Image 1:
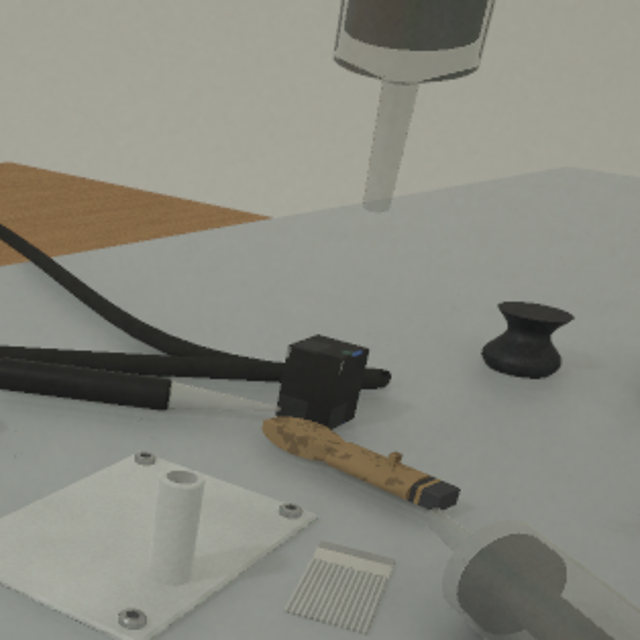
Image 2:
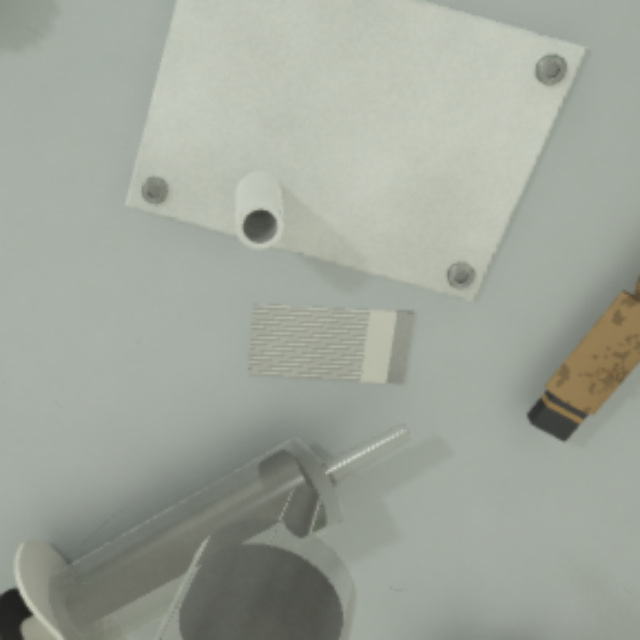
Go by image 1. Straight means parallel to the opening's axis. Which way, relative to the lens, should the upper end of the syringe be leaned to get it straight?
Away from the lens
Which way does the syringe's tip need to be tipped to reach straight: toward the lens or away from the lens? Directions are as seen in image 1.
Toward the lens, by 14°.
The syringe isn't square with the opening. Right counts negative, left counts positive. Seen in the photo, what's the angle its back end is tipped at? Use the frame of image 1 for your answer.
2°
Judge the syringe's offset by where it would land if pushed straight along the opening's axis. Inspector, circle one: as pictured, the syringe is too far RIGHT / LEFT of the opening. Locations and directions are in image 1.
Right
